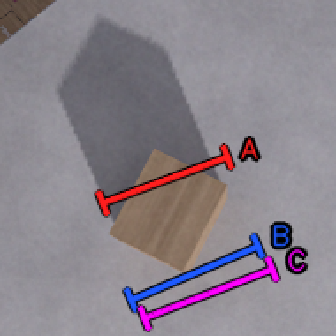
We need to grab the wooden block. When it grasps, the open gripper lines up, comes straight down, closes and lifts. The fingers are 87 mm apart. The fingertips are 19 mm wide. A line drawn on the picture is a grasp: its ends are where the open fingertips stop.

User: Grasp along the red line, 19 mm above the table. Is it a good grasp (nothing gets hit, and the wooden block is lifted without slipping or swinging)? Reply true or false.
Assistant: false
